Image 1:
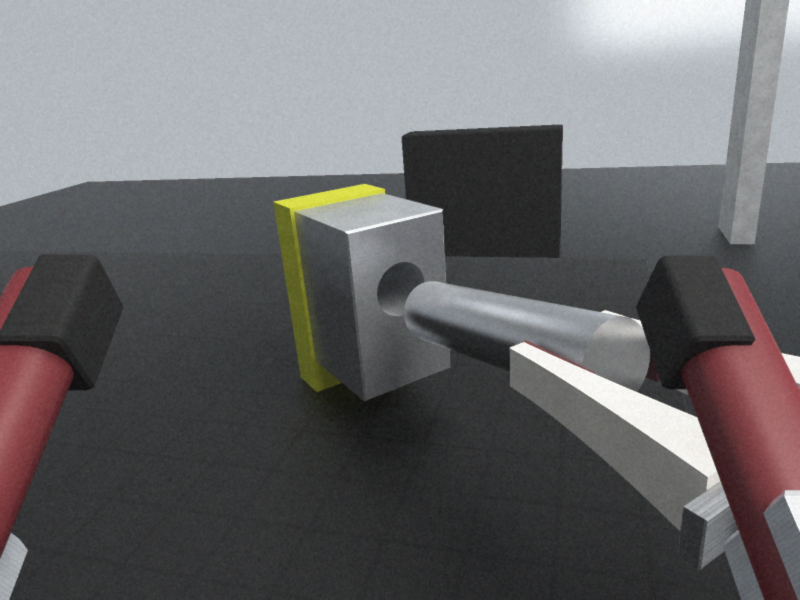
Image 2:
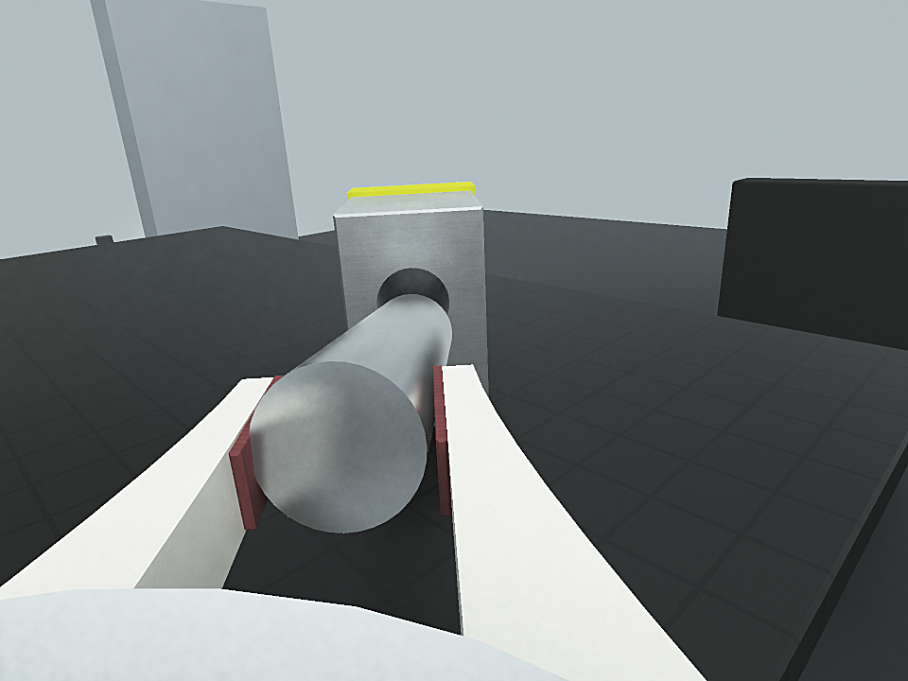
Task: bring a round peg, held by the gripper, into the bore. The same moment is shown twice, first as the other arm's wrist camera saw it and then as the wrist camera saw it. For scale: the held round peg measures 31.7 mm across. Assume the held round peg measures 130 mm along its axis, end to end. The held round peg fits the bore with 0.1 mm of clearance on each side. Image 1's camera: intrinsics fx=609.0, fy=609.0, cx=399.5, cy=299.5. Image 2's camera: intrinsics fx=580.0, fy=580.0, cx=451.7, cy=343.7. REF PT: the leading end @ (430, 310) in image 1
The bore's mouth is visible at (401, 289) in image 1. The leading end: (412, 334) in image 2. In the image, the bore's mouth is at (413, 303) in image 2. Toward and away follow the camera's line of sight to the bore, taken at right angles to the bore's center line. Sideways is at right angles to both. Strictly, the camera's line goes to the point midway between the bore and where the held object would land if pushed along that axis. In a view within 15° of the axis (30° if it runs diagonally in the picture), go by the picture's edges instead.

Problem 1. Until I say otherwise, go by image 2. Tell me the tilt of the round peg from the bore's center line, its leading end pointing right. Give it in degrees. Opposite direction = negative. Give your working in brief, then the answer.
Leading end at (412, 334)
50 mm back along its center line: (395, 359)
If it were straight, that would be at (409, 386)
The difference has a component of 14.9 px left
At about 3.21 px/mm, that's 14.9 / 3.21 = 4.6 mm
Its rear end leans asin(4.6 / 50) = 5° that way, so its leading end points right
Final answer: 5
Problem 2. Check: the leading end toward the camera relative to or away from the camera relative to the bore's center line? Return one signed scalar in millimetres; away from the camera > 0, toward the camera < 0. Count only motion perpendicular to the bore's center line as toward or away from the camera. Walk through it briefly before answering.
Image 2: leading end at (412, 334), bore at (413, 303)
Image 1: leading end at (430, 310), bore at (401, 289)
Let g be the gap along the axis, d the offset away from image 2's camera, and s the offset to the right in image 2
s ≈ 0.3 mm
In image 2 it looks 12.1 mm out along the axis: 0.28 g + 0.96 d = 12.1
In image 1 it looks 18.9 mm out along the axis: 0.6 g + 0.39 d + 0.7 s = 18.9
Solving: g = 28.3 mm, d = 4.3 mm
Final answer: 4.3
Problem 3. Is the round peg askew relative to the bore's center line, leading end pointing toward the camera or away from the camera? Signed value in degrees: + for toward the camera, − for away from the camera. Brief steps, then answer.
Leading end at (412, 334)
50 mm back along its center line: (395, 359)
If it were straight, that would be at (409, 386)
The difference has a component of 25.2 px toward the camera
At about 2.94 px/mm, that's 25.2 / 2.94 = 8.6 mm
Its rear end leans asin(8.6 / 50) = 10° that way, so its leading end points away from the camera
Final answer: -10
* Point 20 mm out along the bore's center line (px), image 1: (421, 298)
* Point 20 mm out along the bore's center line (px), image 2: (412, 317)
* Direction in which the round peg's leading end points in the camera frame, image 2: [0.03, -0.17, 0.98]
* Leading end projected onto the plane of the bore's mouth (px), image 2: (413, 312)
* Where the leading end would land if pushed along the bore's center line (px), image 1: (401, 296)
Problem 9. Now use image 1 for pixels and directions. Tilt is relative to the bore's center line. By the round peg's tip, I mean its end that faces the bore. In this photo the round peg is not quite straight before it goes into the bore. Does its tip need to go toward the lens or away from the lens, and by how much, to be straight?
Toward the lens, 10°
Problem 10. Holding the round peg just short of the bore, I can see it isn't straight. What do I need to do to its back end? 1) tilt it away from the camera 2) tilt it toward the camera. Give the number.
1
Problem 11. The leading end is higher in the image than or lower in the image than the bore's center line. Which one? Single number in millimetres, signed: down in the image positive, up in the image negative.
3.5
